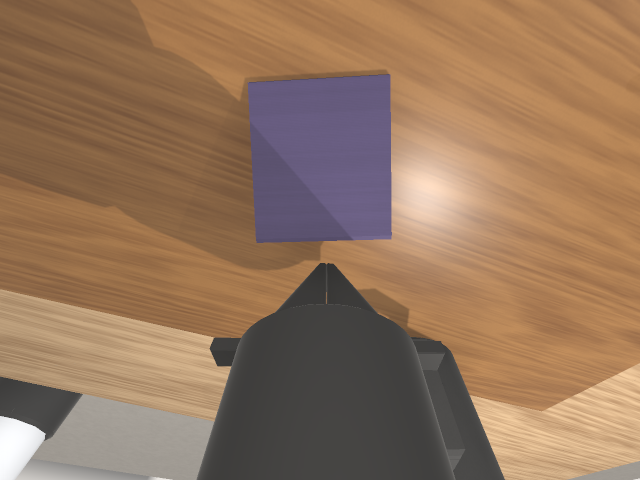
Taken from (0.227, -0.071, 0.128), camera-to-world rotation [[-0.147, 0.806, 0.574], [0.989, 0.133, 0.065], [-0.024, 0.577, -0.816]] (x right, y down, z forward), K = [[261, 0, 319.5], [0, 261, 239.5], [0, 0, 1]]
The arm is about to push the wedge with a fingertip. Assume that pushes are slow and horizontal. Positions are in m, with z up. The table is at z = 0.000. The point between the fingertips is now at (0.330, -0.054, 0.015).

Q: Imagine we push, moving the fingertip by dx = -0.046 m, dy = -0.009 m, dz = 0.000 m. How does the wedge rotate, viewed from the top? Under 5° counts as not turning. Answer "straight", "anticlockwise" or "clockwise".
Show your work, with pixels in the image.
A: The push goes from (326, 273) to (322, 202).
In the image, it goes mostly up.
The center of mass is at (321, 174).
The push's line passes through the center of mass.
Pushing up, through the center of mass, slides it with almost no turn.
Answer: straight
